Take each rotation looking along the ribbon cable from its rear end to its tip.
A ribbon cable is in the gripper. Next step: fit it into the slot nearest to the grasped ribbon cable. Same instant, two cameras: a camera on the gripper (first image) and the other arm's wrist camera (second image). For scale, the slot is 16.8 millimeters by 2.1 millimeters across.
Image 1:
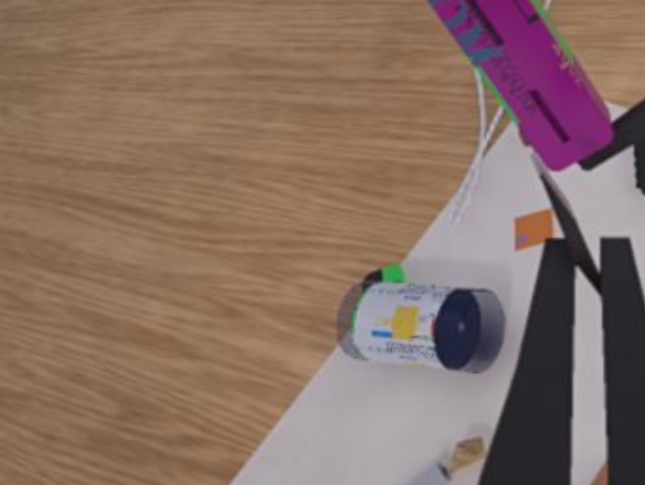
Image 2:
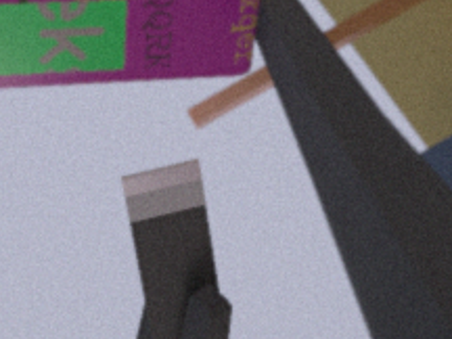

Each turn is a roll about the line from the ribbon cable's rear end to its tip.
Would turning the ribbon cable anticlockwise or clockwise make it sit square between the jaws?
clockwise
